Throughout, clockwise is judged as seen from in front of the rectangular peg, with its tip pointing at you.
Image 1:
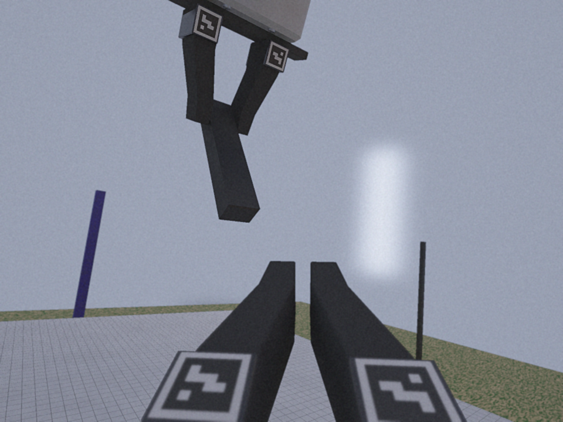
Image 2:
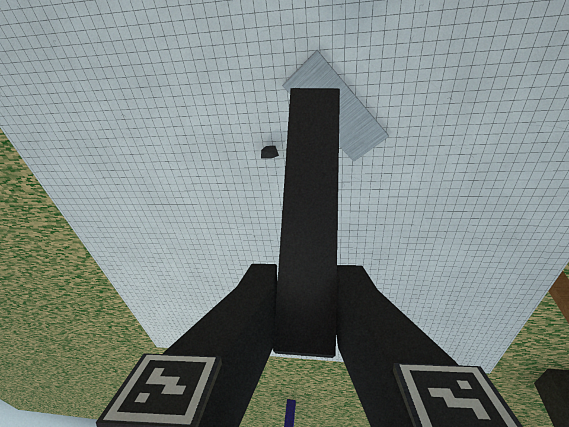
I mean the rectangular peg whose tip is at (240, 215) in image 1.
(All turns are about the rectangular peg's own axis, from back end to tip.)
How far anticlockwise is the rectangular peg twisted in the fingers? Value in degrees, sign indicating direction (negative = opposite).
0
